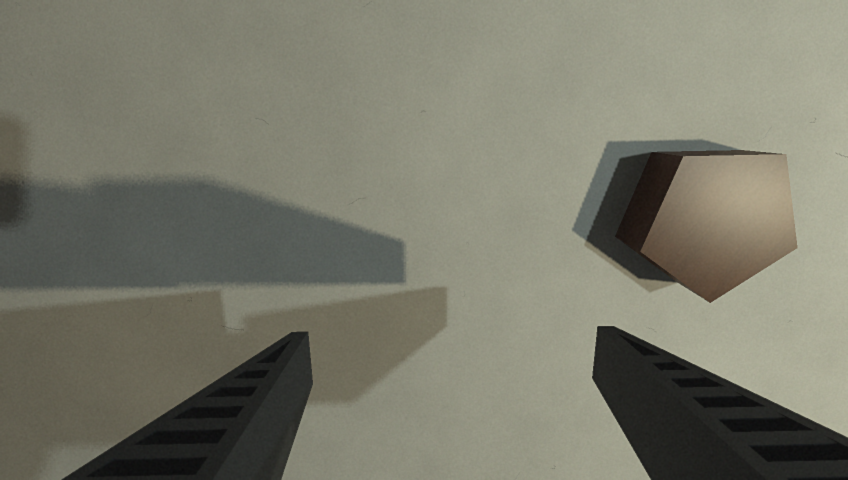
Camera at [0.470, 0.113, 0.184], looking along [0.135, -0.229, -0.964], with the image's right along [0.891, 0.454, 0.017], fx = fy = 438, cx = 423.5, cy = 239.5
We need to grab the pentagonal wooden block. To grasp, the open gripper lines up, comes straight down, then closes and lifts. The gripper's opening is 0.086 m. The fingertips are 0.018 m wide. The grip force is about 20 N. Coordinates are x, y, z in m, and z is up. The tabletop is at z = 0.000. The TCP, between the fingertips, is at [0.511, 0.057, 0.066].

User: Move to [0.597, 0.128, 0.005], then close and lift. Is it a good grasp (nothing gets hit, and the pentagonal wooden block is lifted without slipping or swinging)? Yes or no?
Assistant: Yes
